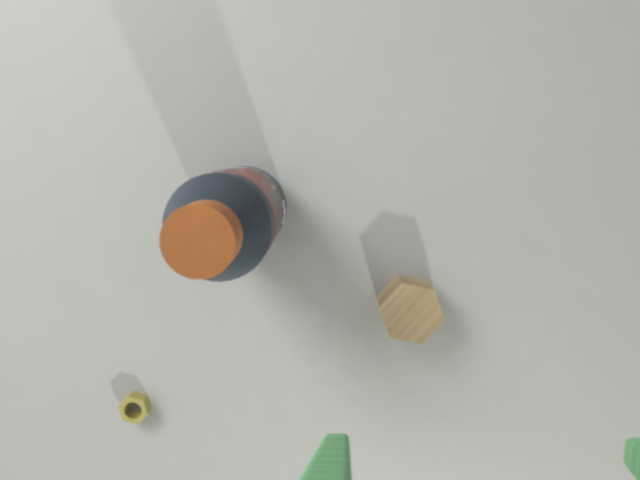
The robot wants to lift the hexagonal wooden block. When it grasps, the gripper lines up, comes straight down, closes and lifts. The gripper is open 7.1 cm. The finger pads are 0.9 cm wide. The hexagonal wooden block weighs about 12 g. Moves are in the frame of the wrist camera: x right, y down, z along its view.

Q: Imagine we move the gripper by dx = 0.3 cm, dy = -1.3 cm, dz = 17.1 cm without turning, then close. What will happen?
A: It's held firmly, and lifts cleanly.
